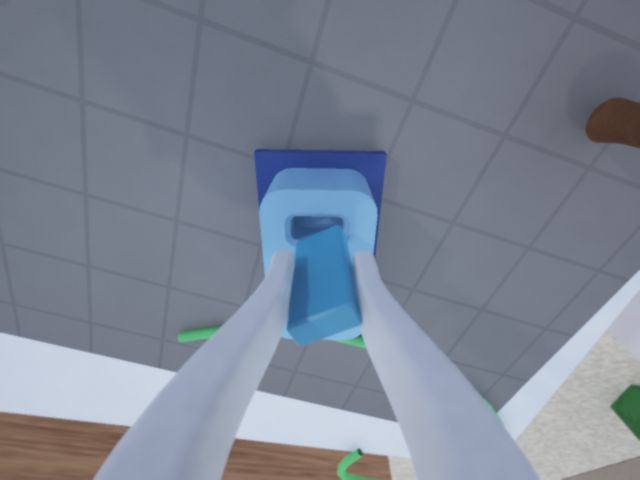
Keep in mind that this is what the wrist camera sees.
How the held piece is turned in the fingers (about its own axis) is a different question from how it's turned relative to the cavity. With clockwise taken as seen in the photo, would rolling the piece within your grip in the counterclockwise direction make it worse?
Yes

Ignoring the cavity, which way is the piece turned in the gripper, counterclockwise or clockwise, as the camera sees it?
It's turned counterclockwise in the gripper.

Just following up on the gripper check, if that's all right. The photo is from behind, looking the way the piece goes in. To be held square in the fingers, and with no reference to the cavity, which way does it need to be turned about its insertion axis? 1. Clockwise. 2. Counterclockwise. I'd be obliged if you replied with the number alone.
1

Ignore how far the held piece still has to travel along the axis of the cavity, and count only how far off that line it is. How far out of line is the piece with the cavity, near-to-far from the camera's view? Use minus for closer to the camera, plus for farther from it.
+2 mm

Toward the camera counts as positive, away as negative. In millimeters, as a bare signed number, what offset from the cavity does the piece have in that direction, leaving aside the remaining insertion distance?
-2

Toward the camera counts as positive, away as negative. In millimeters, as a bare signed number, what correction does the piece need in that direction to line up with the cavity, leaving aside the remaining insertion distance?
2

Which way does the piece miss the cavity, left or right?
right

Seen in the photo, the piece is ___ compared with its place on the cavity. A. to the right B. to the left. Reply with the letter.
A

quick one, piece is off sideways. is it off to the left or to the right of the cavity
to the right

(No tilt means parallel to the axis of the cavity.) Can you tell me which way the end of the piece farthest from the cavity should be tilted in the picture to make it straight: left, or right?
Left

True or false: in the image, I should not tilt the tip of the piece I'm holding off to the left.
True

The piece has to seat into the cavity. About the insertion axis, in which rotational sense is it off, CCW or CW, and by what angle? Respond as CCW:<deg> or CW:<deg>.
CCW:26
